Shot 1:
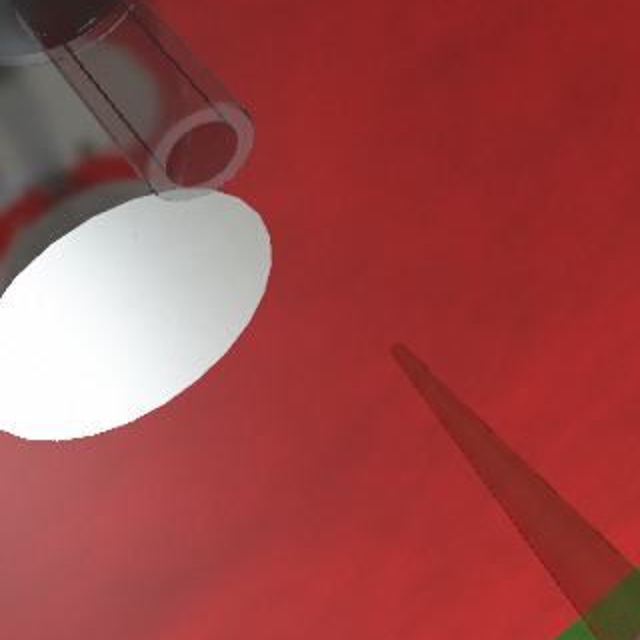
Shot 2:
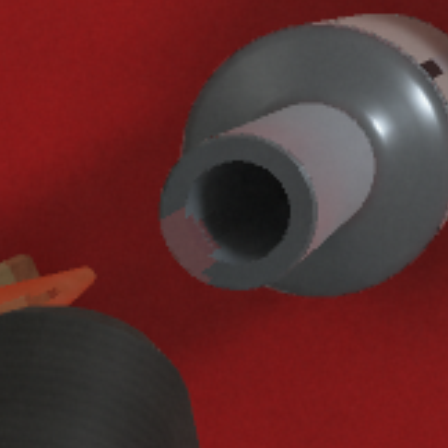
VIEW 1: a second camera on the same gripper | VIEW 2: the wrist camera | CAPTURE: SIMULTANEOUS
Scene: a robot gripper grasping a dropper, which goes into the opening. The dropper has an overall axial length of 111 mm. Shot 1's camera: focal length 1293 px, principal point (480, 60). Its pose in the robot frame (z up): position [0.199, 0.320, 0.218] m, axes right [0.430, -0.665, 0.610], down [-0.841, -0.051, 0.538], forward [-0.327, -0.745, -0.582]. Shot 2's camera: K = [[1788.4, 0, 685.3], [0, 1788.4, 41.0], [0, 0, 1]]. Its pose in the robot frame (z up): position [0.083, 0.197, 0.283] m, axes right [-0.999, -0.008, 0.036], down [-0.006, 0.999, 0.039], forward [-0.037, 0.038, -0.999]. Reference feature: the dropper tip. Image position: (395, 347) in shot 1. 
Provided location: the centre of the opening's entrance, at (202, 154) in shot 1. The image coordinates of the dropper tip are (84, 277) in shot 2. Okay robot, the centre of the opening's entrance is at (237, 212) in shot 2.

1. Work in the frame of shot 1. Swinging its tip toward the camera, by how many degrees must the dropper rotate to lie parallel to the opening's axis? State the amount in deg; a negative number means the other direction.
-1
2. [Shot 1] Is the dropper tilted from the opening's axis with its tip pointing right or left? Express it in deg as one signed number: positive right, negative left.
0
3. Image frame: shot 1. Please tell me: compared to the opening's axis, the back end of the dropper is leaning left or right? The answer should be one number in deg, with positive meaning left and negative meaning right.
0
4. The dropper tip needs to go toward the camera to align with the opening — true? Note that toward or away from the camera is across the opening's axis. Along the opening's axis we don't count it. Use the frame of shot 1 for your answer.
no
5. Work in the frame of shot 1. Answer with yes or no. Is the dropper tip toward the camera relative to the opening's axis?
yes
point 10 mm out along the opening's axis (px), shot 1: (242, 201)
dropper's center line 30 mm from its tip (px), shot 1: (579, 559)
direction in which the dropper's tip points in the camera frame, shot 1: [-0.62, -0.55, 0.57]
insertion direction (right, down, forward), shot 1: [-0.61, -0.54, 0.58]
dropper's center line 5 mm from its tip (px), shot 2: (64, 287)
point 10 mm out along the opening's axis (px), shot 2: (214, 227)
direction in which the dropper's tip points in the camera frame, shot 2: [-0.04, -0.02, 1.00]
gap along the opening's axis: 40.0 mm
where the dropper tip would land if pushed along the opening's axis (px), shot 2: (207, 207)
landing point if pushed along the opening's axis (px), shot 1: (213, 135)
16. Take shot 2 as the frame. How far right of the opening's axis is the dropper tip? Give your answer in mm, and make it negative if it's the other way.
-2.9
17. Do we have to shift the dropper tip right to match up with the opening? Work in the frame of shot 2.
yes
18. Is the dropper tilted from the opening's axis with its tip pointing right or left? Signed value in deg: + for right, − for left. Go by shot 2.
0
